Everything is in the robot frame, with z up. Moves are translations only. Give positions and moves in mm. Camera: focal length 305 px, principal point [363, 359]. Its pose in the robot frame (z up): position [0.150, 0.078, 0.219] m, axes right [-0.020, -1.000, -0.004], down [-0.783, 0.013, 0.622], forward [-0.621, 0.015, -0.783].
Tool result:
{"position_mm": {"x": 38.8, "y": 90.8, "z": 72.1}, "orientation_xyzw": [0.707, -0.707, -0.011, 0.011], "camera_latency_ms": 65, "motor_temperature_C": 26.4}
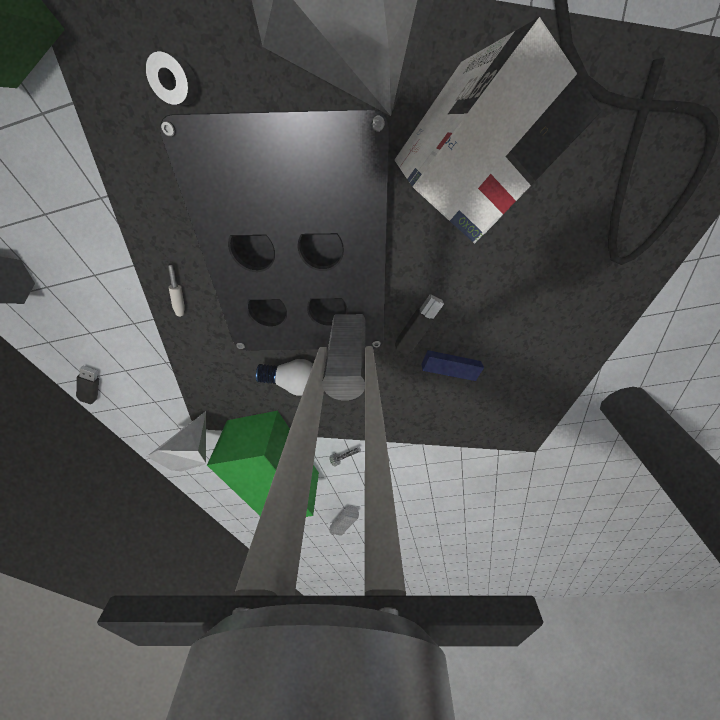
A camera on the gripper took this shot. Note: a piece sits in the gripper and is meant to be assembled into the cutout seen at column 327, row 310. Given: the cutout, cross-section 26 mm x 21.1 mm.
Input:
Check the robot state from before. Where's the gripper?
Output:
{"x": 38.8, "y": 90.8, "z": 72.1}
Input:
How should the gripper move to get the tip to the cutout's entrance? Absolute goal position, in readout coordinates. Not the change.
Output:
{"x": 46.1, "y": 105.7, "z": 67.5}
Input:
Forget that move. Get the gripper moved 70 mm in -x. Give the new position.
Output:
{"x": -31.2, "y": 90.8, "z": 72.1}
